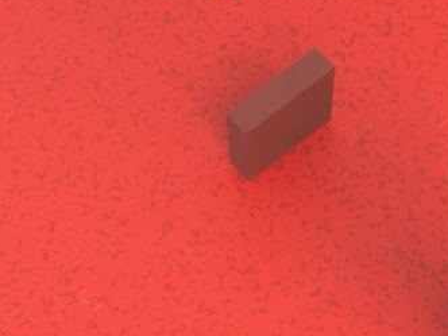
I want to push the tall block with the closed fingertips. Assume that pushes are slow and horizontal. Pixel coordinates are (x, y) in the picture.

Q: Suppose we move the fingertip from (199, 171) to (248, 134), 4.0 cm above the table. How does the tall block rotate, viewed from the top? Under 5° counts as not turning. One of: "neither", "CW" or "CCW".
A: neither
